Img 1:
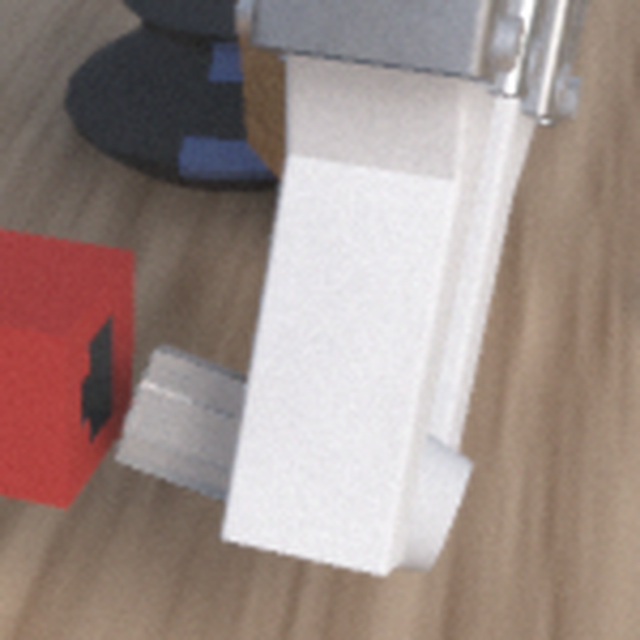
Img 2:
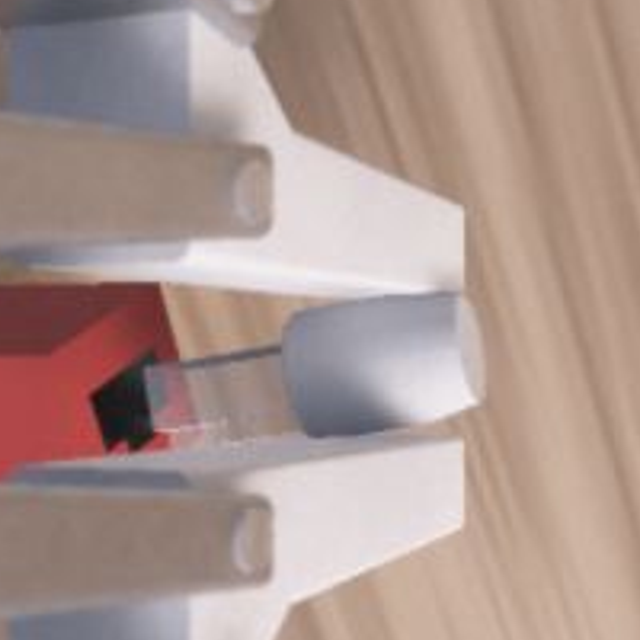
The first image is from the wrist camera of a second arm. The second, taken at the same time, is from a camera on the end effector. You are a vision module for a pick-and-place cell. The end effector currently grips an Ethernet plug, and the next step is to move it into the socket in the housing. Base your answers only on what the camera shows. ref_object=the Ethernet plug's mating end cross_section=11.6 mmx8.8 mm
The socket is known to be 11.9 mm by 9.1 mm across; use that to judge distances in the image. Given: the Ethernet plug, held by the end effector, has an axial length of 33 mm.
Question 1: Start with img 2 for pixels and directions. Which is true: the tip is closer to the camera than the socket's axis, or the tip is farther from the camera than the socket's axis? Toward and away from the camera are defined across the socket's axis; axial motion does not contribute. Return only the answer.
Farther
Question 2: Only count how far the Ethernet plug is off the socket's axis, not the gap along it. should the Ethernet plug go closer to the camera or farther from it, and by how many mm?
closer to the camera, 1 mm
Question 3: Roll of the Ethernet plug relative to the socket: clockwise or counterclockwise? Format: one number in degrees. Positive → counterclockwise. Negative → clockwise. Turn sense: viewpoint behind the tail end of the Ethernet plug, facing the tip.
-26
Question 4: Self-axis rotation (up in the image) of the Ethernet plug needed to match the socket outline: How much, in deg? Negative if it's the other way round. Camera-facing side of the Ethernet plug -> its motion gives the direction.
-26
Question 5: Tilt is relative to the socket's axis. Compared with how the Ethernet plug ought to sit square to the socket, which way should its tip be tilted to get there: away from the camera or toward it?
Away from the camera
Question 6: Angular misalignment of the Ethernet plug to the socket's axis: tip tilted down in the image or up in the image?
Down
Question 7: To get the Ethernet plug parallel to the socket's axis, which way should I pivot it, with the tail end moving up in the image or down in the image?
Down
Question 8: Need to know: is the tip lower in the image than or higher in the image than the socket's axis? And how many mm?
0 mm
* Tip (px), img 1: (137, 400)
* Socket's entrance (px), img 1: (101, 379)
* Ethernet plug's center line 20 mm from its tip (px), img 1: (327, 471)
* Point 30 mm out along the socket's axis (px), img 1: (396, 435)
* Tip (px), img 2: (172, 399)
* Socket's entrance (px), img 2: (131, 398)
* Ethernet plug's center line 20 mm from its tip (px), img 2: (352, 369)
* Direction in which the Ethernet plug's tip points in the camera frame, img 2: [-0.97, 0.16, 0.17]
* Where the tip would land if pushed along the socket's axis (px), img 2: (139, 399)
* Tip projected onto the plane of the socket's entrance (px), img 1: (98, 393)
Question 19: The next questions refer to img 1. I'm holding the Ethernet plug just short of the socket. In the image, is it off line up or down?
down
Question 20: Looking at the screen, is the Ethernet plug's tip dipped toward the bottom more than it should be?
No
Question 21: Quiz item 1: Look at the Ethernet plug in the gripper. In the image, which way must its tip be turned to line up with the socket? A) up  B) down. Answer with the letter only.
B
